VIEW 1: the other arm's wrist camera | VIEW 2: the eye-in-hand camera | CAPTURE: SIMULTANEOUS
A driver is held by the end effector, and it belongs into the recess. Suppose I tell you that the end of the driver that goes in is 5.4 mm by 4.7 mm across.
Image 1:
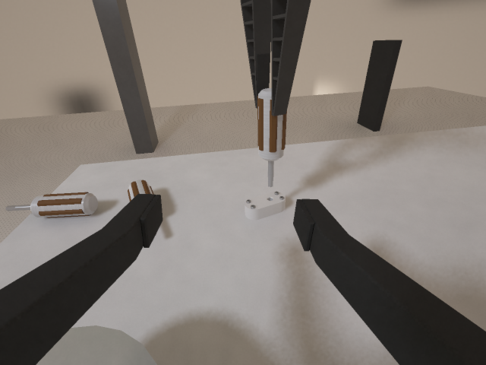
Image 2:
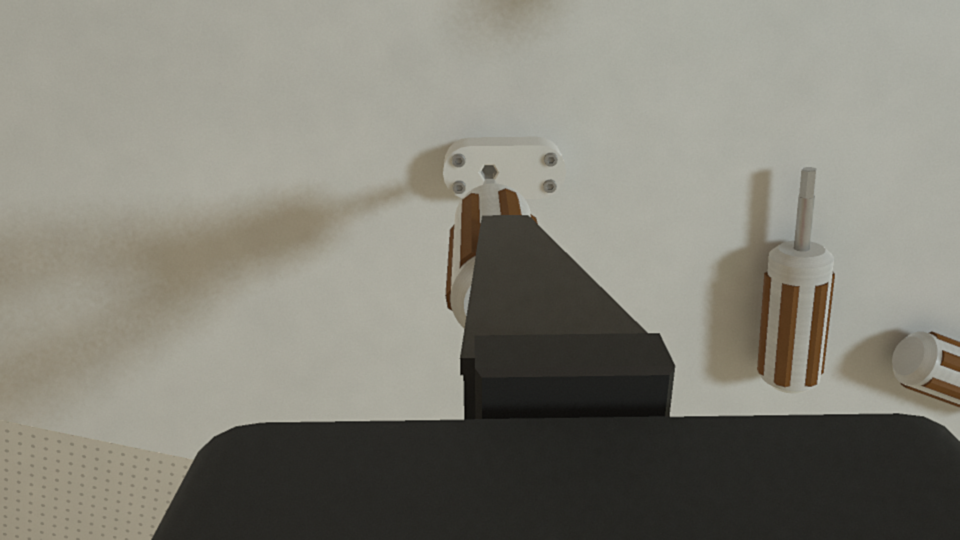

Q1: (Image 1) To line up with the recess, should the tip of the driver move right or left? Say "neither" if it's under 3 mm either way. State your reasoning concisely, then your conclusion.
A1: Leading end at (270, 185), recess at (270, 198)
Gap along the axis ≈ 15.0 mm
Pushed straight in, it lands at (270, 198)
Its miss has a component of 0.0 px right
Scale that way ≈ 1.02 px/mm
Offset = 0.0 / 1.02 = 0.0 mm
Answer: neither
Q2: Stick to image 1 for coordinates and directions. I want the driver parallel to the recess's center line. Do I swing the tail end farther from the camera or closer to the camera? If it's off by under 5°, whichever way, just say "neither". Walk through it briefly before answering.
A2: If it were straight, the driver would be seen about 58° from end-on
It's seen about 58° from end-on
Its tail end leans 58 - 58 = 0°
Answer: neither
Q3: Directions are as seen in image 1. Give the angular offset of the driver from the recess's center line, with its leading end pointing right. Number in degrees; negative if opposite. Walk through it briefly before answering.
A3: Leading end at (270, 185)
50 mm back along its center line: (271, 135)
If it were straight, that would be at (271, 135)
The difference has a component of 0.0 px right
At about 1.18 px/mm, that's 0.0 / 1.18 = 0.0 mm
Its tail end leans asin(0.0 / 50) = 0° that way
Answer: 0
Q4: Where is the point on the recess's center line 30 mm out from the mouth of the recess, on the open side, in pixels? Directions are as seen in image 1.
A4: (270, 172)
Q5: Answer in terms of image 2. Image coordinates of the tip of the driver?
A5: (490, 185)
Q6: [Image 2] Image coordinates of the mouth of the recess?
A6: (488, 172)
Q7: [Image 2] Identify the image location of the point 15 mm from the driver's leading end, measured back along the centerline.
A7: (491, 200)
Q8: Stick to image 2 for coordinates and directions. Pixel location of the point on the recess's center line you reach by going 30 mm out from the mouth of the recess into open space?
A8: (491, 200)
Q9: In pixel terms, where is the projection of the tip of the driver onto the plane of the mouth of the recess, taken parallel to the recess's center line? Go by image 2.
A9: (488, 172)
